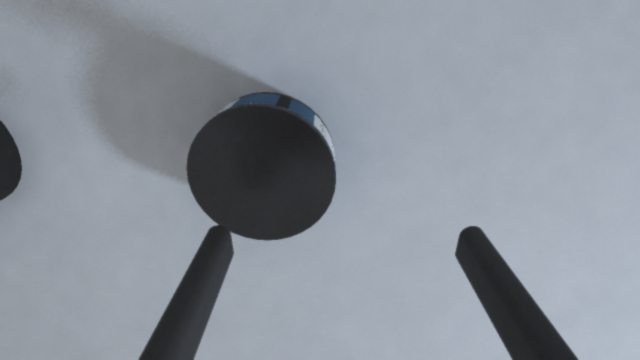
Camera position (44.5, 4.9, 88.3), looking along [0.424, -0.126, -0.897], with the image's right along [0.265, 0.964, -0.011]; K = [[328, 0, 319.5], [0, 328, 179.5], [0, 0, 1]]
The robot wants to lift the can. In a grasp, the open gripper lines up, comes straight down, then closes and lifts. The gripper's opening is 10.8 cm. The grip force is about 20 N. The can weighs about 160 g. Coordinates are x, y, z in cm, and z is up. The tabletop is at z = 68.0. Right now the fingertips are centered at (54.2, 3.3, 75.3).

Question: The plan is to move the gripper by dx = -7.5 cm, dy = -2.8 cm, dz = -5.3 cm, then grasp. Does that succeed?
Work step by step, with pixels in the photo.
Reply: Open fingertips: (156, 84) and (355, 84)
Their height above the table: 2.0 cm
Way in: clear.
The fingers overlap it by 1.5 cm from their tips.
They only catch its edge, so the first finger pushes it aside.
Answer: No

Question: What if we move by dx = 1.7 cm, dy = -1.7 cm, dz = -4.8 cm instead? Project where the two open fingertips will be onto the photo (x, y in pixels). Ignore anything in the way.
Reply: (236, 222) and (404, 223)

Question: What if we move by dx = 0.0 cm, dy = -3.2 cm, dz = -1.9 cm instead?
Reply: (188, 232) and (384, 232)
